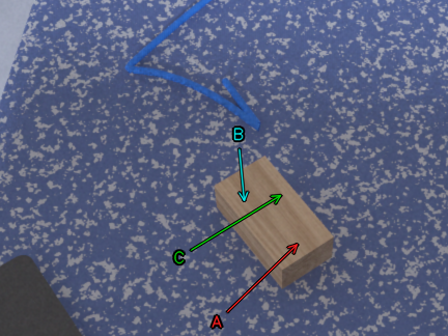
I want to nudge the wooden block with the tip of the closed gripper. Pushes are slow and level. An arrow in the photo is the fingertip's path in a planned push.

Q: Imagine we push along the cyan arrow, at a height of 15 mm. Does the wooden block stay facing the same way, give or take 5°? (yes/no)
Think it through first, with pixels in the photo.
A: The push goes from (239, 149) to (244, 200).
In the photo, it goes mostly down.
The center of mass is at (273, 221).
The push's line passes left of the center of mass.
Pushing down, left of the center of mass, turns it counterclockwise.
Answer: no
